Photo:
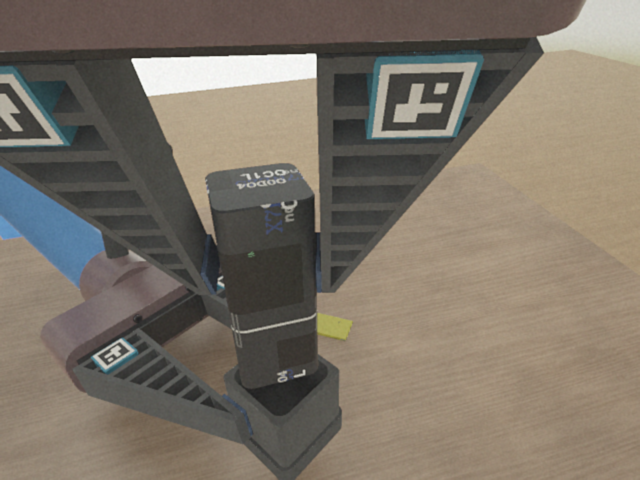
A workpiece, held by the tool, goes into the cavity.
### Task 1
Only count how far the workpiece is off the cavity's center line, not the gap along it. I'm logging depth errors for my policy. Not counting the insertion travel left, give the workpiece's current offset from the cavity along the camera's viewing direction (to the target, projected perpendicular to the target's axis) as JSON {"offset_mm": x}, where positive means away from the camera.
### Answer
{"offset_mm": 1.4}

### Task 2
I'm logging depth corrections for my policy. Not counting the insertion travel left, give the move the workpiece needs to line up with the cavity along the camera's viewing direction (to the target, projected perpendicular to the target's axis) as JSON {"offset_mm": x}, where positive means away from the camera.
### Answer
{"offset_mm": -1.4}

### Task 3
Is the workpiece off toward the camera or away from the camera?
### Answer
away from the camera

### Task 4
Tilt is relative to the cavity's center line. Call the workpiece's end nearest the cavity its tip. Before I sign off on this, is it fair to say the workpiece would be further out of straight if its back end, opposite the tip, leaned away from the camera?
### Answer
Yes

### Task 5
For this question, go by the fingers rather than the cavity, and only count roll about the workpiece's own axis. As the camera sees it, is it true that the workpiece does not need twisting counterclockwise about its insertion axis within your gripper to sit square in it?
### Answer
Yes

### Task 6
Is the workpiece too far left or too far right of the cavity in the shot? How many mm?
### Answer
Left, 1.7 mm

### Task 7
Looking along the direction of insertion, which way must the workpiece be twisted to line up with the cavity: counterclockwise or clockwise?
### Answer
counterclockwise

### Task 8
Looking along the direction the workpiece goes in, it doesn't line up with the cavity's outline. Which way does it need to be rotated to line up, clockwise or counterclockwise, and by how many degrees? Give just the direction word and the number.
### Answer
counterclockwise 30.7

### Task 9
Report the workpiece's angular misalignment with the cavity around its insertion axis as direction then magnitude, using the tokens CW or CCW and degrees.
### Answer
CW 30.7
